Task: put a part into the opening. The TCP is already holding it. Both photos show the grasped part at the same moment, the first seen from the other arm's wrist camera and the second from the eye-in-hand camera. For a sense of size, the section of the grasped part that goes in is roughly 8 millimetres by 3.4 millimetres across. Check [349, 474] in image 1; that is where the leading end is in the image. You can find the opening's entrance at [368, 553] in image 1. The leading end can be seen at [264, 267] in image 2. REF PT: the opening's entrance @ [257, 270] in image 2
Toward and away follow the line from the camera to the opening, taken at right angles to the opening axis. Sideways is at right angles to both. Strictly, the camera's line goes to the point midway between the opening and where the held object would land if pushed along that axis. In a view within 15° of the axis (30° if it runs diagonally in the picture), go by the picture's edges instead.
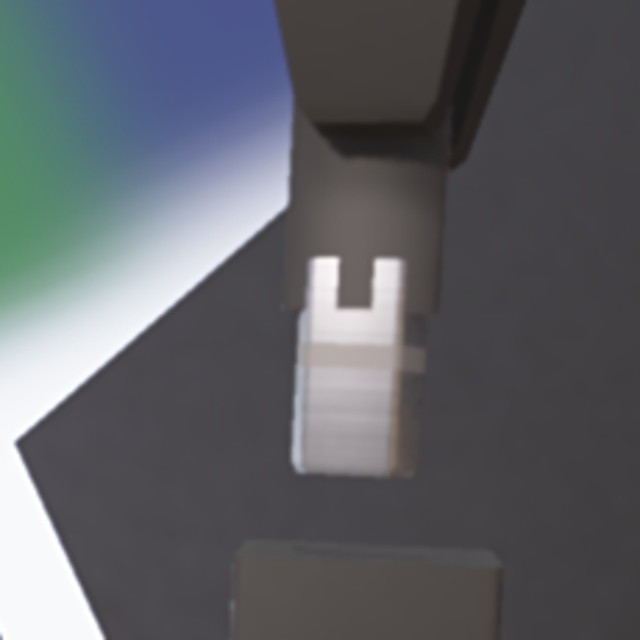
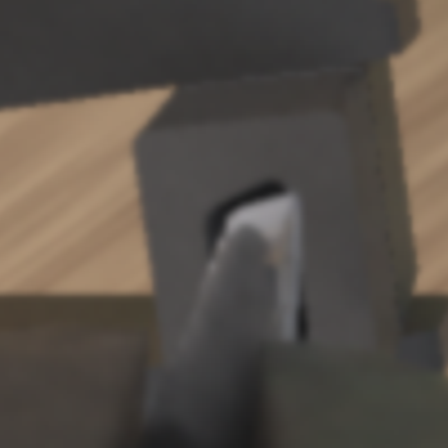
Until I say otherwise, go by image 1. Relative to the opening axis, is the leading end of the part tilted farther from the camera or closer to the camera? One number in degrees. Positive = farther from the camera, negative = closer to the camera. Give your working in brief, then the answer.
If it were straight, the part would be seen about 87° from end-on
It's seen about 89° from end-on
Its rear end leans 89 - 87 = 2° farther from the camera, so its leading end points closer to the camera
=> -2
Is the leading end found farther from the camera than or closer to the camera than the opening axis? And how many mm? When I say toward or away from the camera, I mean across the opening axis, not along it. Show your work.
Image 1: leading end at [349, 474], opening at [368, 553]
Image 2: leading end at [264, 267], opening at [257, 270]
Let g be the gap along the axis, d the offset away from image 1's camera, and s the offset to the right in image 1
s ≈ -1.3 mm
In image 1 it looks 4.8 mm out along the axis: 1.0 g + 0.1 d = 4.8
In image 2 it looks 0.3 mm across the axis (right is positive): 0.83 d + 0.56 s = 0.3
Solving: g = 4.7 mm, d = 1.2 mm
=> 1.2 mm farther
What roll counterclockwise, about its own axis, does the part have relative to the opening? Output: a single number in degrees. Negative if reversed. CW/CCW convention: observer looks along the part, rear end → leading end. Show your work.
Across its leading end, its midline runs from [294, 471] to [406, 477]
Matched to the opening, that would run from [292, 471] to [407, 477]
So it's rolled about 11° clockwise
=> -11
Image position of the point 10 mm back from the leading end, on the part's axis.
[359, 310]
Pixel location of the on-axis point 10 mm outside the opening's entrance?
[375, 387]
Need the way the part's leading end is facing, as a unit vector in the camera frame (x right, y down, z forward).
[-0.05, 0.99, 0.09]
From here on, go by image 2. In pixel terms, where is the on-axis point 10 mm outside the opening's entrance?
[228, 328]
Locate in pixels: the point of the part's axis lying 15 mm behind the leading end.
[230, 363]
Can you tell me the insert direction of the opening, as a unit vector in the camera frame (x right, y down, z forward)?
[0.23, -0.20, 0.95]
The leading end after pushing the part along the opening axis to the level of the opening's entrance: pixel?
[277, 243]
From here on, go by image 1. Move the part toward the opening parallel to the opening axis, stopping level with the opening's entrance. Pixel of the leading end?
[346, 550]
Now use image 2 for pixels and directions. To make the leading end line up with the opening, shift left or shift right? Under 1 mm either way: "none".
none
